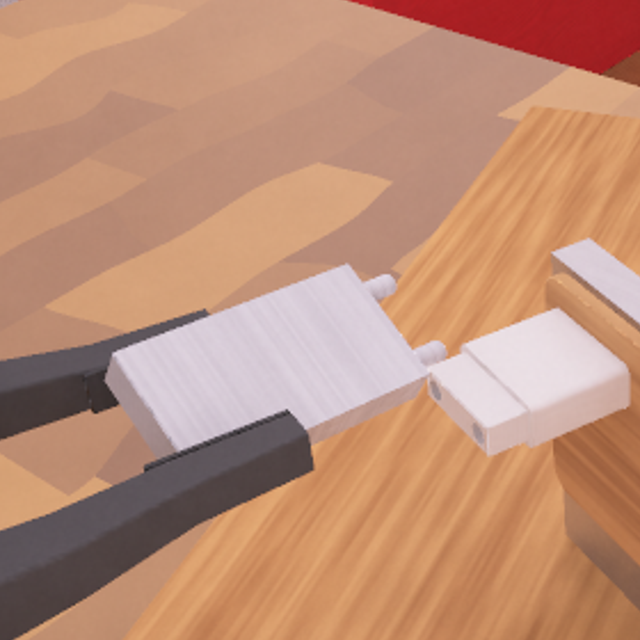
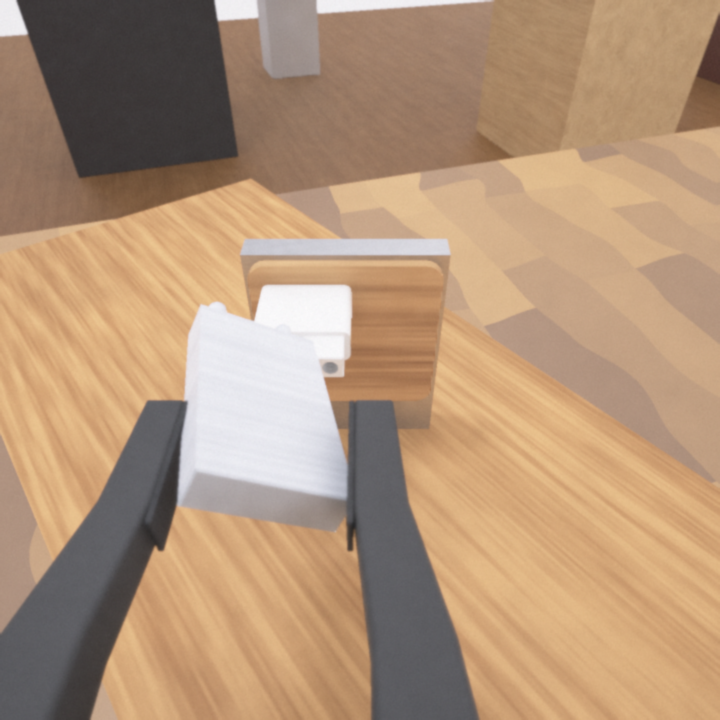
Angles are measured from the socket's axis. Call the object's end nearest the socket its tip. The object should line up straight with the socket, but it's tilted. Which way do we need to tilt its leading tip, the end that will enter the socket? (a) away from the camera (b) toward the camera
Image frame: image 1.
b

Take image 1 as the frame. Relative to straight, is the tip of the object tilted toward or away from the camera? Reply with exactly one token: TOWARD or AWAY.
AWAY

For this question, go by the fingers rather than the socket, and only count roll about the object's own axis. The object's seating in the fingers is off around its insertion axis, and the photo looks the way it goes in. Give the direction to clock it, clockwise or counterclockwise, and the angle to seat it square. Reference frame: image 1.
counterclockwise, 28°

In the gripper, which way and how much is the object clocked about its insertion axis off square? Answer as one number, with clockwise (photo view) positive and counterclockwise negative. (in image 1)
28°

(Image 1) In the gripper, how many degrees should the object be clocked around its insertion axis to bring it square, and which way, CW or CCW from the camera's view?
28° CCW

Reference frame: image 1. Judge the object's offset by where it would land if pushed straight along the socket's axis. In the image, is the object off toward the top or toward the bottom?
Top

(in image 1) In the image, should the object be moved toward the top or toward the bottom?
Bottom

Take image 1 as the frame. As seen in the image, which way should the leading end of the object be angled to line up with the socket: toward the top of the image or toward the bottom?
bottom

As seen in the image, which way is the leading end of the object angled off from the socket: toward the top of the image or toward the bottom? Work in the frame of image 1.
top

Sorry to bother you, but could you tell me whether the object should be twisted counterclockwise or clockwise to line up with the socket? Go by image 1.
Counterclockwise
